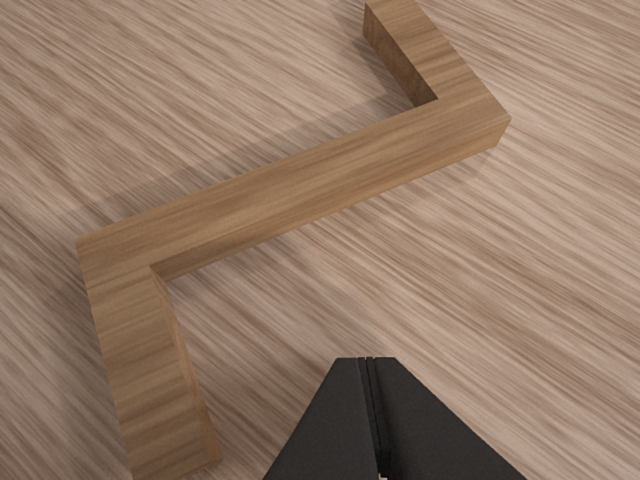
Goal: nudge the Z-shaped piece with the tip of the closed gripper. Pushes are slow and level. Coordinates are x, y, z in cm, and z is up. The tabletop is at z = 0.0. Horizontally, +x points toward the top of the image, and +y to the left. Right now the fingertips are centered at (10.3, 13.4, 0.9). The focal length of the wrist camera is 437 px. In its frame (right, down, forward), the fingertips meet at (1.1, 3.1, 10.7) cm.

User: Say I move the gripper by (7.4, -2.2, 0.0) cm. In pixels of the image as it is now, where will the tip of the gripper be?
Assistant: (424, 126)

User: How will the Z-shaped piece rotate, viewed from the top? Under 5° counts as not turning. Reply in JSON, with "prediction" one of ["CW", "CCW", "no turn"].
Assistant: {"prediction": "CCW"}

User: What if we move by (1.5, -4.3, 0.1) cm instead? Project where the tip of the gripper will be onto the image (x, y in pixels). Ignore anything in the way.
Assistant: (531, 306)

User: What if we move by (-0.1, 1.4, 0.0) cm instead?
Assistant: (307, 372)
